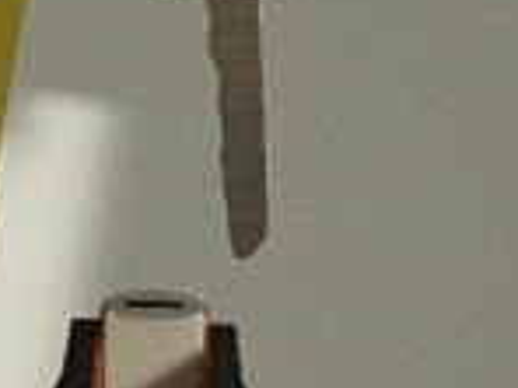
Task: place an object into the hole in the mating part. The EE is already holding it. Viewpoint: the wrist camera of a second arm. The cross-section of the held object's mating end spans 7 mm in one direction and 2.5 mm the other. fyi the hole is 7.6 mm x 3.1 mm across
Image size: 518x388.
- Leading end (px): (243, 254)
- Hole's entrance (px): (154, 304)
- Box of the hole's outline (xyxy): [125, 299, 183, 309]
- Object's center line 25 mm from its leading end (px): (233, 60)
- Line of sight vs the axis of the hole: 73°
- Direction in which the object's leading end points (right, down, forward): [0.09, 0.92, 0.37]
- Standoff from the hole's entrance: 7 mm
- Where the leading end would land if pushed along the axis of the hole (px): (239, 307)
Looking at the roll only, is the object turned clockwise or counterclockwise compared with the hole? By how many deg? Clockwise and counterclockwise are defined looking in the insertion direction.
Hard to tell from this view: probably between 28° clockwise and 2° counterclockwise. I'd look again from closer, or from another side.
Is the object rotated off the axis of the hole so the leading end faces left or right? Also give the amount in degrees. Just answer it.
Right, 7°
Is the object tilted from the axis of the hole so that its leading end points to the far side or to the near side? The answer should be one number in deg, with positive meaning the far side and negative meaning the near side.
6
